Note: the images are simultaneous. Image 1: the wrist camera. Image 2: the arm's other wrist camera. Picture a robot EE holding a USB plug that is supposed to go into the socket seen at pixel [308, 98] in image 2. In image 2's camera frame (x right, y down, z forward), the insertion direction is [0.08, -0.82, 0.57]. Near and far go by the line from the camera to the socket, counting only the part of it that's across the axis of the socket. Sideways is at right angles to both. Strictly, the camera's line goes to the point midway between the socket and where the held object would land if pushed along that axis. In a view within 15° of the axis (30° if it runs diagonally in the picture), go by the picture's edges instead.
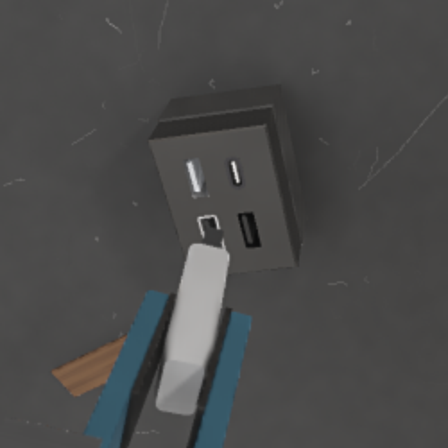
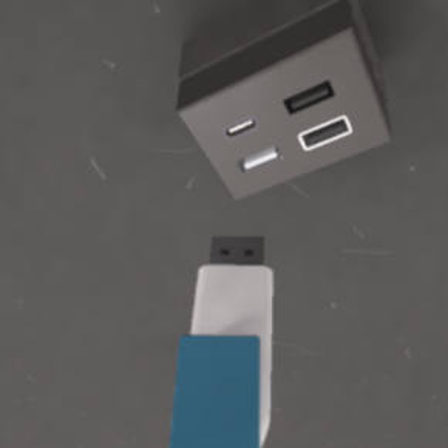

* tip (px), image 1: (209, 248)
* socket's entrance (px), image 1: (249, 230)
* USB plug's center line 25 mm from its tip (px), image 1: (197, 304)
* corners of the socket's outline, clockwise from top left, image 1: (237, 213), (253, 211), (261, 246), (246, 248)
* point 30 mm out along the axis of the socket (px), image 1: (235, 282)
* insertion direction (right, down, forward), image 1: [0.00, -0.54, 0.84]
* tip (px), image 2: (238, 242)
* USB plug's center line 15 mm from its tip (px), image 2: (234, 289)
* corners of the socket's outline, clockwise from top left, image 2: (282, 100), (328, 79), (335, 95), (289, 115)
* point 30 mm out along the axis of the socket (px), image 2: (314, 174)
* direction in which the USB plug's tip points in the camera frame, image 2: [0.11, -0.78, 0.62]
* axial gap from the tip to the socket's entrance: 43.6 mm
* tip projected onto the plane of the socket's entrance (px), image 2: (241, 127)
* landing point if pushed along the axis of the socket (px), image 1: (235, 174)

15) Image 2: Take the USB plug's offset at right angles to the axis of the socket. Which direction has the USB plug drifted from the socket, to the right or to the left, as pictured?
It has drifted to the left.

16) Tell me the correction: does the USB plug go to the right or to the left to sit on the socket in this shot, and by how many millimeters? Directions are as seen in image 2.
To the right, 17.6 millimeters

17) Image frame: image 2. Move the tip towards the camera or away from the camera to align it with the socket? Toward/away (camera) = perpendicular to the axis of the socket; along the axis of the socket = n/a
towards

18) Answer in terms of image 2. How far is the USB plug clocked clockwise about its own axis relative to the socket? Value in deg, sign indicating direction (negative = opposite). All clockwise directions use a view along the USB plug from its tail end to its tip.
25.8

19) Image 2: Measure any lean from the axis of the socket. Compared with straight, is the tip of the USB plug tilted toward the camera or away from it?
The tip is tilted 3.8° away from the camera.

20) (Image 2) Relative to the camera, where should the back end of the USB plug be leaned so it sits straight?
Away from the camera

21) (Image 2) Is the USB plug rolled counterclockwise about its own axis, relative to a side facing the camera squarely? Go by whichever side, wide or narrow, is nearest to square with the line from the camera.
yes

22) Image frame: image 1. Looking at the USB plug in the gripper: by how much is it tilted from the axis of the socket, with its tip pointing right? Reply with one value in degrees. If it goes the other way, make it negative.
-3.7
